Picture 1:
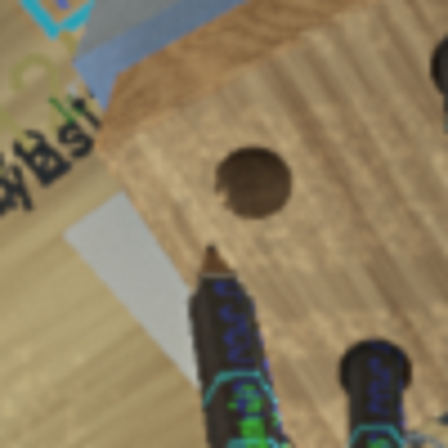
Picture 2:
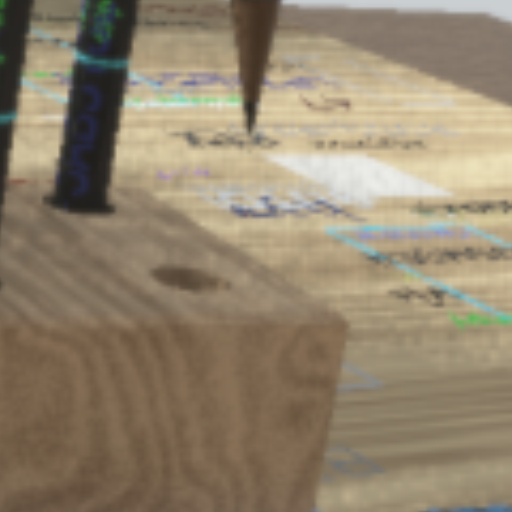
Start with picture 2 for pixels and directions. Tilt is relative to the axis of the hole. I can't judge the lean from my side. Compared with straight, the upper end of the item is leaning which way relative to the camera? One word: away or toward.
toward

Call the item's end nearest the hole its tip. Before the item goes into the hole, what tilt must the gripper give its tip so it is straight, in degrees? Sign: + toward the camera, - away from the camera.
+5°

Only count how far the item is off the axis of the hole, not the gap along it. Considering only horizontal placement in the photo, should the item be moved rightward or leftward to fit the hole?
It should be moved leftward.

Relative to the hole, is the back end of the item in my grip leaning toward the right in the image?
No

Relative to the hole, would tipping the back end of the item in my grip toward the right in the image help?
Yes

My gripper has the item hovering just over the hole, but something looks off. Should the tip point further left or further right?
Further left.
